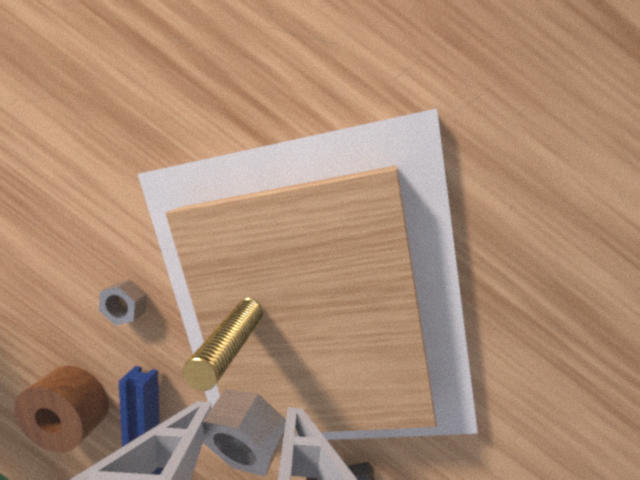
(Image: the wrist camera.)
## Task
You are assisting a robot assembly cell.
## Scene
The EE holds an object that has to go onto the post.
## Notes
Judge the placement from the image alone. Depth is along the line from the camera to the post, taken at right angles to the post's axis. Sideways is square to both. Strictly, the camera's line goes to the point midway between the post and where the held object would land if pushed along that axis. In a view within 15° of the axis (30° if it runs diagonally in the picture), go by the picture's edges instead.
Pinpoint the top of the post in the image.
(199, 375)
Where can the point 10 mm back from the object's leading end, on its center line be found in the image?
(234, 448)
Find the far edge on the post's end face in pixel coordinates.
(191, 388)
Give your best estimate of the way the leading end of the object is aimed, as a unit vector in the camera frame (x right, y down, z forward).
[0.36, -0.50, 0.79]
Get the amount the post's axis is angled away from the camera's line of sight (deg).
43.5
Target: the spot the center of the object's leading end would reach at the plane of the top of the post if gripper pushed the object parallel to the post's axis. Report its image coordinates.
(265, 391)
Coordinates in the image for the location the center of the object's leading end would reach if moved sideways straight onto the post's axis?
(182, 396)
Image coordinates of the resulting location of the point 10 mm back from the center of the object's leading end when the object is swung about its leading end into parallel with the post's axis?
(241, 442)
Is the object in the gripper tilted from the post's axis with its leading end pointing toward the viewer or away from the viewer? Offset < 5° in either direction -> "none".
toward
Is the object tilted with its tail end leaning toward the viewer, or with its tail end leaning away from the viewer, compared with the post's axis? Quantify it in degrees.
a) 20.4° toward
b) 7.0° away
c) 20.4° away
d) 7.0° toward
c
